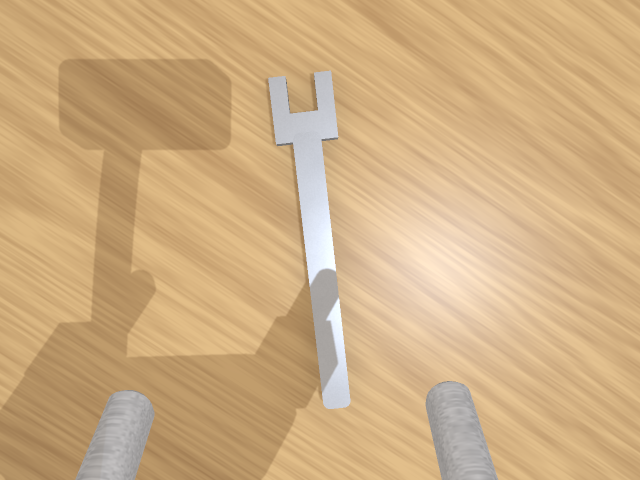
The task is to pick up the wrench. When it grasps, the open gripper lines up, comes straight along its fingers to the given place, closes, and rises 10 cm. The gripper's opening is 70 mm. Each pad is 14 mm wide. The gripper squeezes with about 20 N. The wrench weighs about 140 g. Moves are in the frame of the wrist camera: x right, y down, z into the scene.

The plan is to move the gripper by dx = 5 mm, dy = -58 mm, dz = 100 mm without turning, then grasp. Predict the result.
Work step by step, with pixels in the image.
Open fingertips: [238, 205] and [390, 200]
Their height above the table: 8 mm
Way in: clear.
The fingers overlap it by 3 mm from their tips.
They meet a corner or a slope.
That's too steep for friction to hold.
Answer: It slips out of the fingers as they lift.

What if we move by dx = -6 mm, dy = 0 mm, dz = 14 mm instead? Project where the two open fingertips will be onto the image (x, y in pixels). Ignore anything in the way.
[149, 387] and [392, 380]

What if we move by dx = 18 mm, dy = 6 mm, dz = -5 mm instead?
[220, 435] and [502, 427]
